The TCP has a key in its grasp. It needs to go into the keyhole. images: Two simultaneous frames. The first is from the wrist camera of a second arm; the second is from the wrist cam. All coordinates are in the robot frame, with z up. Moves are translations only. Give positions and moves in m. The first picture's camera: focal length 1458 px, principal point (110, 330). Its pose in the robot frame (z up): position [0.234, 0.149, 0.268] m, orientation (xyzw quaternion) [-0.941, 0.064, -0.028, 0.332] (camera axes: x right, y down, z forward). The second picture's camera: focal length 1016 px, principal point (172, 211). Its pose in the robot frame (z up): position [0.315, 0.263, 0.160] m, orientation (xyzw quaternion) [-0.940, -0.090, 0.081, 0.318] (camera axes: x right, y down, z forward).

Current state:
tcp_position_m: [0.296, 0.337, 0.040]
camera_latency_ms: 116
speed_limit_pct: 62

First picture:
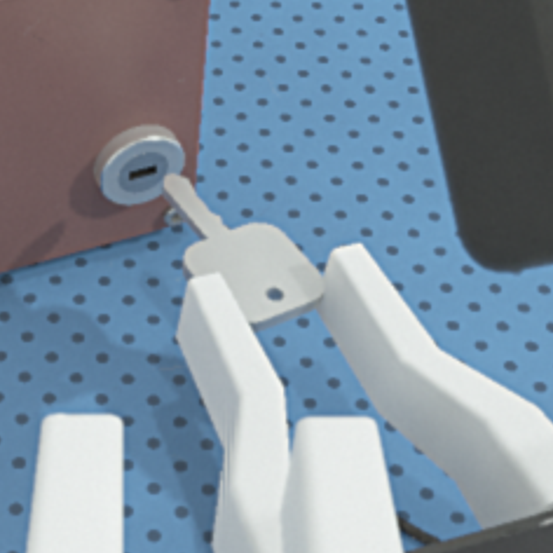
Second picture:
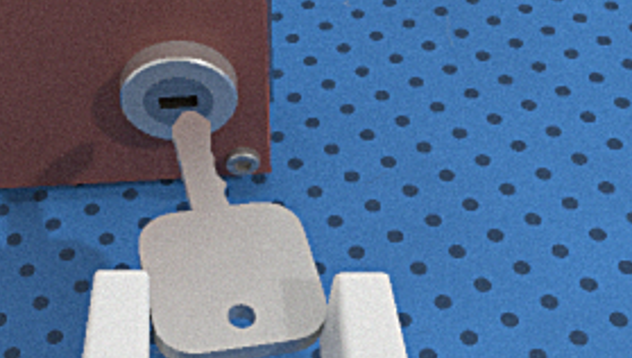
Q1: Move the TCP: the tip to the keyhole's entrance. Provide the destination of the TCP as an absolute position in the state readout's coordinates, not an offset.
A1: [0.292, 0.345, 0.034]
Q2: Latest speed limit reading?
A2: 62%
